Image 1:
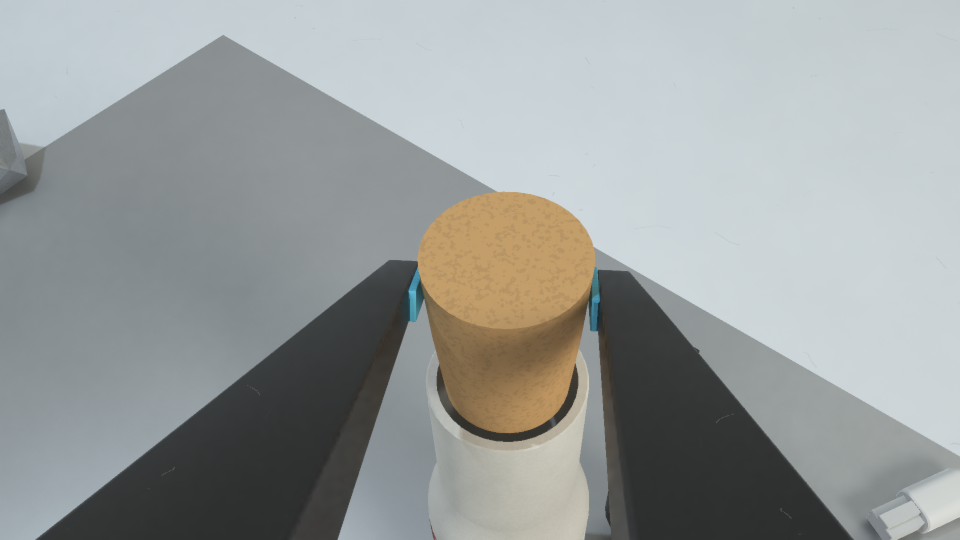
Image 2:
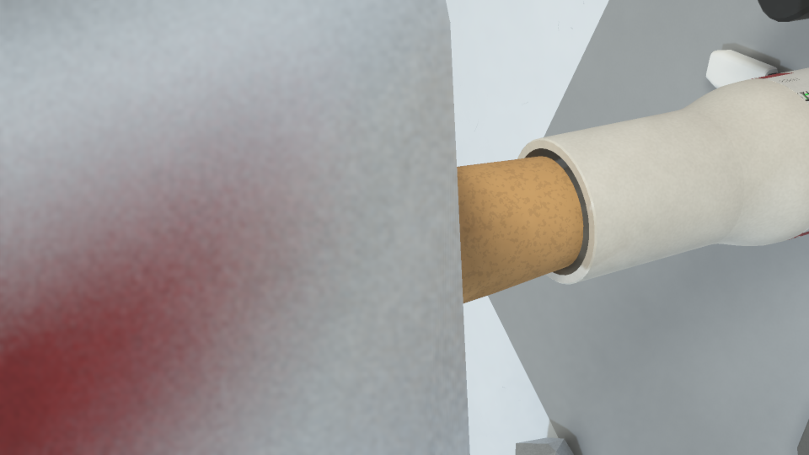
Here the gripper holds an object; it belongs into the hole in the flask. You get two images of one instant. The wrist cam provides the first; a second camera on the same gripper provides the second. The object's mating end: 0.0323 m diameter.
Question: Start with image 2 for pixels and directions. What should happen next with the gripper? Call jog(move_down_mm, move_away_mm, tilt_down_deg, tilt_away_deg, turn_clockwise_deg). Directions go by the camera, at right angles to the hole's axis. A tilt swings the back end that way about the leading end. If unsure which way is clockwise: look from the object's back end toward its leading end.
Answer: jog(0.0, -0.1, 0, 0, 0)
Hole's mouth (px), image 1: (507, 377)
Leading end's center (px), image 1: (507, 377)
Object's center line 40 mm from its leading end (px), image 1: (506, 270)
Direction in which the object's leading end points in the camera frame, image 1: [0.03, 0.62, 0.78]
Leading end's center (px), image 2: (549, 212)
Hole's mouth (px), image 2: (549, 212)
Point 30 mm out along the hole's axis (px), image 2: (444, 237)
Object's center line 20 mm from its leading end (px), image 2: (480, 229)
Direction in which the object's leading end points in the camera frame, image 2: [0.92, -0.21, 0.34]
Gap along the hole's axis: 0.2 mm
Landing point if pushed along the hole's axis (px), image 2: (549, 212)
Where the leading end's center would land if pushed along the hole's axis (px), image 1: (507, 377)
